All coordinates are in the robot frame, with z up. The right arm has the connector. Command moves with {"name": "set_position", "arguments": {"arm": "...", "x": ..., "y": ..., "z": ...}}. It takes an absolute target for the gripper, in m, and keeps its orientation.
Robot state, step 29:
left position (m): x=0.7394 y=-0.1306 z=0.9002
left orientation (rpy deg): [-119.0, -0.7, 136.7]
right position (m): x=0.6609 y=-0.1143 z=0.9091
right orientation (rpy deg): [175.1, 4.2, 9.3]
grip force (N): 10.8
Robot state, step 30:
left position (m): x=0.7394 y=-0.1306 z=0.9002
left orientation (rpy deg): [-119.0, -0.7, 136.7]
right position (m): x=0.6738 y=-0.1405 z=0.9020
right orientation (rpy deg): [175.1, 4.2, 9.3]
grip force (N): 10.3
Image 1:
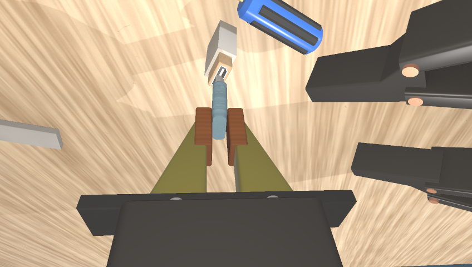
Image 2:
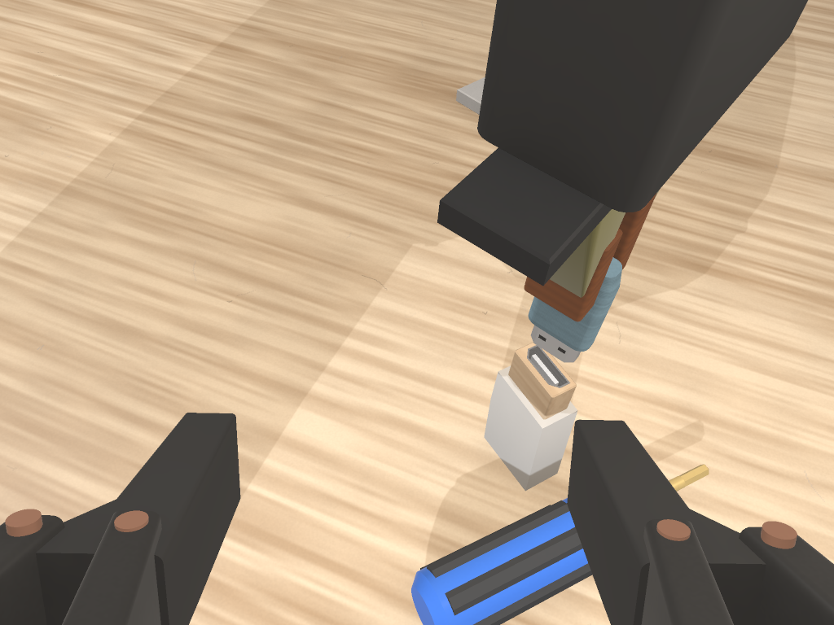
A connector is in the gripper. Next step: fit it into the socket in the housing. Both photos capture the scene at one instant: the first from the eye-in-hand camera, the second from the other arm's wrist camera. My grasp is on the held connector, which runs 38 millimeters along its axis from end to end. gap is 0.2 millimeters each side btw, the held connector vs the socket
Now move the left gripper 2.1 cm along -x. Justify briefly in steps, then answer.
Now at x=0.7394 y=-0.1306 z=0.9002
Move by x=-0.0210 y=0.0000 z=0.0000
x: 0.7394 - 0.0210 = 0.7184
y: -0.1306 + 0.0000 = -0.1306
z: 0.9002 + 0.0000 = 0.9002
=> {"name": "set_position", "arguments": {"arm": "left", "x": 0.7184, "y": -0.1306, "z": 0.9002}}
